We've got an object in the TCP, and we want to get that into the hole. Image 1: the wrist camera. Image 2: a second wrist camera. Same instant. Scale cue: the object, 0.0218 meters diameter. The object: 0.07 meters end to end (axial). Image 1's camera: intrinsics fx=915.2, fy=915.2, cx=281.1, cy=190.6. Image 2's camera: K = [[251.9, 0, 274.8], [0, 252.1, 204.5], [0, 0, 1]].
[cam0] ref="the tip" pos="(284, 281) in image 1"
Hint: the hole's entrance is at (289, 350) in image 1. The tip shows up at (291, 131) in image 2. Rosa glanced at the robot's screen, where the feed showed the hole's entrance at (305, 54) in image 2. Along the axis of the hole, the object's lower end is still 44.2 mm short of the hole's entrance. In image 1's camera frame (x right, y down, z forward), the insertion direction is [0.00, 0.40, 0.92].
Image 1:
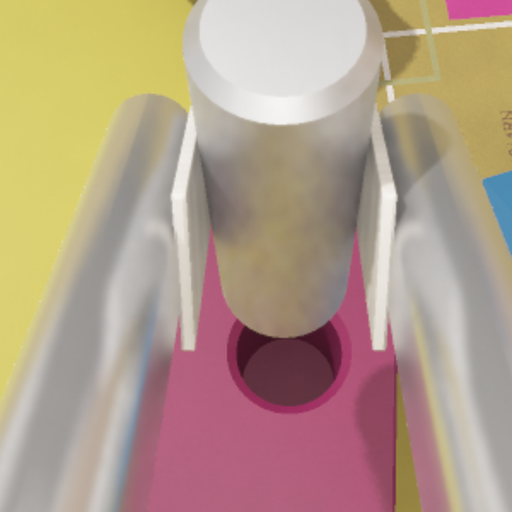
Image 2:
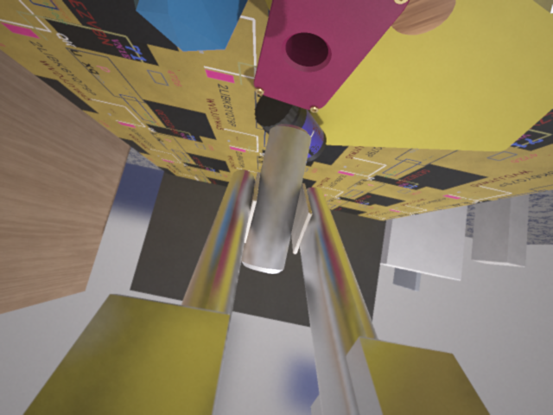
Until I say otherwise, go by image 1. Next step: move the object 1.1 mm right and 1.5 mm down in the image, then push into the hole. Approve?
Not yet. Swing the object's rear end 5 deg down in the image, pivoting on its tip. Then make that move, and guide it straight in.
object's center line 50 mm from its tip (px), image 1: (283, 129)
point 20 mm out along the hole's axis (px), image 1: (289, 326)
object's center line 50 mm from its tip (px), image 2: (270, 227)
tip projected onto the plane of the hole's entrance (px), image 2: (307, 56)
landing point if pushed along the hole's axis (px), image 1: (283, 343)
